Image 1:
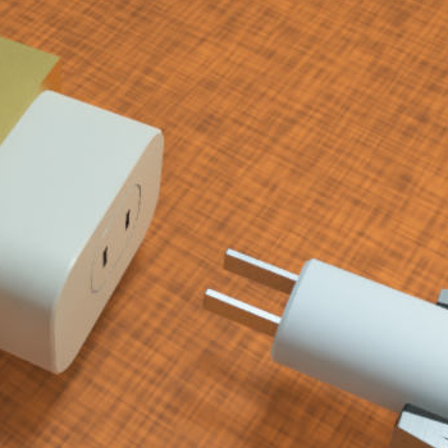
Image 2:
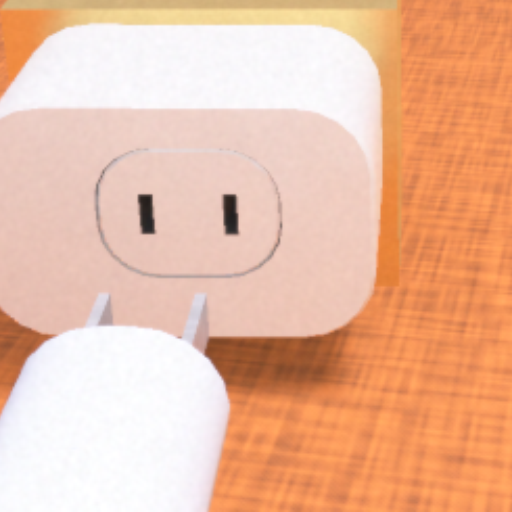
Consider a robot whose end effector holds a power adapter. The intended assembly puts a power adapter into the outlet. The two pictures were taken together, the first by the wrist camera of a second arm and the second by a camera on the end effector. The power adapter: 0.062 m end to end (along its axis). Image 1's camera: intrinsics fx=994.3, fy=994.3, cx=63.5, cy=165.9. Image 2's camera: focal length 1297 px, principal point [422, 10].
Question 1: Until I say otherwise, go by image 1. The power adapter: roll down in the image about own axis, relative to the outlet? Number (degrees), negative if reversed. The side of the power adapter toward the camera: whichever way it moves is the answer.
0.0
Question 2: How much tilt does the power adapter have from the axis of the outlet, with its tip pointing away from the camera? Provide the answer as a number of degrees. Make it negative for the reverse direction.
0.2
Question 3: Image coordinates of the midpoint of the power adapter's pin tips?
[214, 278]
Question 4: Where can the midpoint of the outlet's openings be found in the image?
[116, 238]
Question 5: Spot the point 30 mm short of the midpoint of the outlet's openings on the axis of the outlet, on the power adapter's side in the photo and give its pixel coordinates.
[233, 284]
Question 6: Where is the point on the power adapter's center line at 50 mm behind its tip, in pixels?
[428, 363]
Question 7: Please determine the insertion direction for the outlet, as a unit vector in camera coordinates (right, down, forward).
[-0.89, -0.34, 0.31]
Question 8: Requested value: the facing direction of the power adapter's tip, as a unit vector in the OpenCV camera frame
[-0.89, -0.34, 0.31]
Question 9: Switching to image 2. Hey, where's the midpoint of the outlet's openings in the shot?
[188, 214]
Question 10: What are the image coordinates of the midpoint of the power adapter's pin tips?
[155, 312]
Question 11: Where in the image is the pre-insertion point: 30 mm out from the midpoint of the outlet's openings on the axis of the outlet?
[148, 332]
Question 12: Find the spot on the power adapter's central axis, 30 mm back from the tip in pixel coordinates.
[101, 468]
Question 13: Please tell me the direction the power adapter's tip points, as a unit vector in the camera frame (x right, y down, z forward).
[0.01, -0.36, 0.93]
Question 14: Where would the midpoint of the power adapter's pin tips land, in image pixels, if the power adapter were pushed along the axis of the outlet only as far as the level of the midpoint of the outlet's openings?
[187, 214]
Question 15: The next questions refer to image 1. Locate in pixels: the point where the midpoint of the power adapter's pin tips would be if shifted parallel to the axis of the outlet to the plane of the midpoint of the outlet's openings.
[116, 238]
